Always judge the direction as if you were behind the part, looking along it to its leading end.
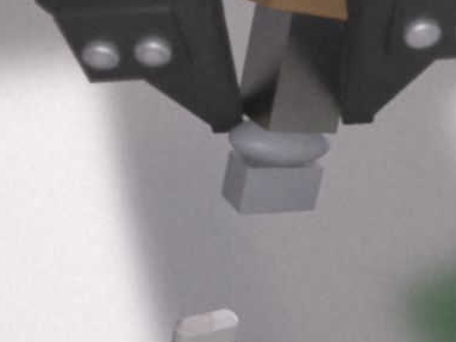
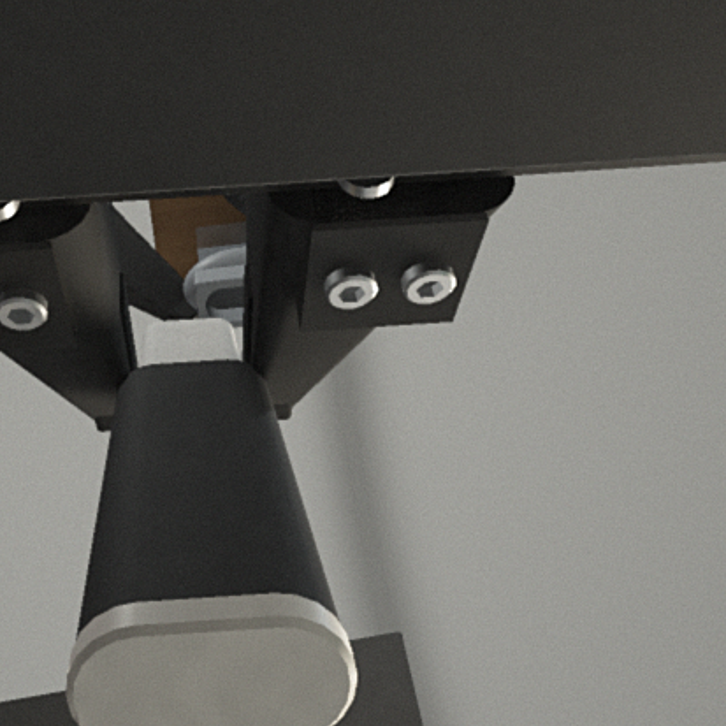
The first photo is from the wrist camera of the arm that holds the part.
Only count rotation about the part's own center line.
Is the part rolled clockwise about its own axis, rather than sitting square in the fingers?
no
